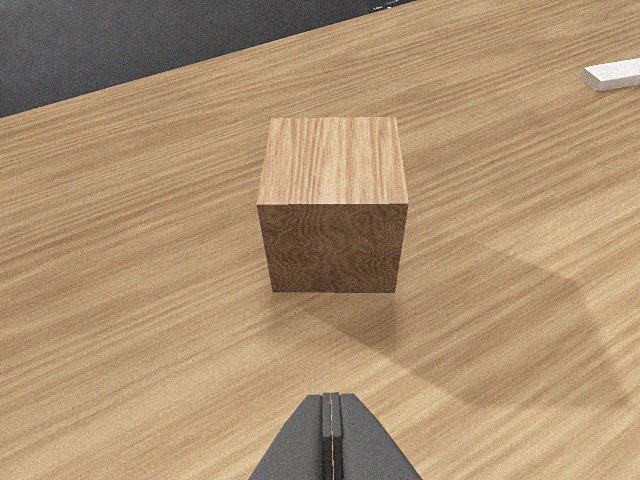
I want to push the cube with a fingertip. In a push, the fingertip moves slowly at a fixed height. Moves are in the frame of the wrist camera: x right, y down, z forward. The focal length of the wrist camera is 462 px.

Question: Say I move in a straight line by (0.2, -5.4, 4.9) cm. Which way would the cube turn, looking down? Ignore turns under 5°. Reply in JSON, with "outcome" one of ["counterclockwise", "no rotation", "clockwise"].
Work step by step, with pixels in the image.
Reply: The push goes from (331, 414) to (332, 238).
In the image, it goes mostly up.
The center of mass is at (333, 206). Projected to the push's height, it's at (333, 223).
The push's line passes through the center of mass.
Pushing up, through the center of mass, slides it with almost no turn.
Answer: {"outcome": "no rotation"}

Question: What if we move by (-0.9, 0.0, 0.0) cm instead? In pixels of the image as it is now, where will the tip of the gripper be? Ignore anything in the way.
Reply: (300, 413)
